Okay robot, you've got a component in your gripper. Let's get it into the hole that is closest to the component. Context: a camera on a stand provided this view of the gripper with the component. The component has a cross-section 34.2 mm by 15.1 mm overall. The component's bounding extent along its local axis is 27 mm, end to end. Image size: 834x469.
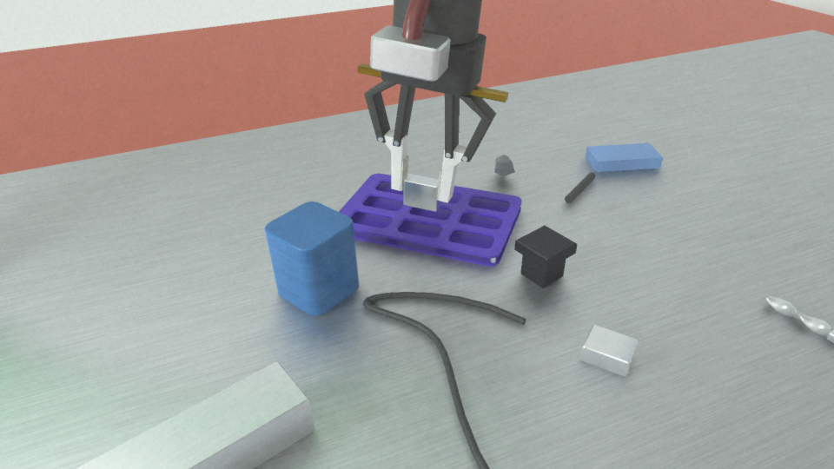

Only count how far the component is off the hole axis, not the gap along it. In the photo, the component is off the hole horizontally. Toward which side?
The right side

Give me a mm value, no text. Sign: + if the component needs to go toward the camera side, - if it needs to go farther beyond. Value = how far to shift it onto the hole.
7.6

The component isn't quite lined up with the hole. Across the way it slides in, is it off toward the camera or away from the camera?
away
